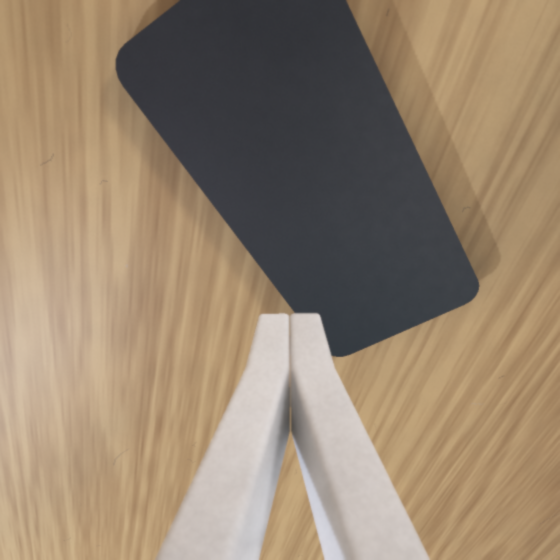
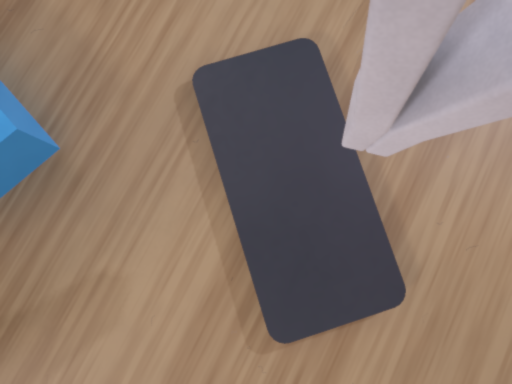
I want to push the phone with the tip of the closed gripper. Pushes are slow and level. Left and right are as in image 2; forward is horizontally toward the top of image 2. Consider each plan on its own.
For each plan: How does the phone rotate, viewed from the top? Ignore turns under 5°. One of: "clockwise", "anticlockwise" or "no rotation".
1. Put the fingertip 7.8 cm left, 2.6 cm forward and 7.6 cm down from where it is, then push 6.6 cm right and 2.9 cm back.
clockwise
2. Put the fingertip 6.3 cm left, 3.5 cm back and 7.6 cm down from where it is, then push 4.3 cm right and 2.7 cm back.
anticlockwise
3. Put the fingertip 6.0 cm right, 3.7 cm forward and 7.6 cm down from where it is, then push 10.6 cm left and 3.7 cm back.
anticlockwise
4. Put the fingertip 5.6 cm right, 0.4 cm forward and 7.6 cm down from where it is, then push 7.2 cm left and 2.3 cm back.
clockwise
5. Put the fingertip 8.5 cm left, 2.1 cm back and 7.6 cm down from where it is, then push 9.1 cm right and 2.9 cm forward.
clockwise
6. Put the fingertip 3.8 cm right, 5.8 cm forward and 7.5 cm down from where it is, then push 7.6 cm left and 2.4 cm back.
anticlockwise
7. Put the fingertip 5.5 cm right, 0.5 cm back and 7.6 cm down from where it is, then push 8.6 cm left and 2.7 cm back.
clockwise
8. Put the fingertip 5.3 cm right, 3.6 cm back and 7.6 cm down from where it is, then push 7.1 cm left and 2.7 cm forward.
clockwise
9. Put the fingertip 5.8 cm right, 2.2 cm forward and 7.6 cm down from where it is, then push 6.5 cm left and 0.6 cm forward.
anticlockwise
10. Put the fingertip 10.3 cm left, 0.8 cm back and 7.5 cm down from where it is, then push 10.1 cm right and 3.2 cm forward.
clockwise
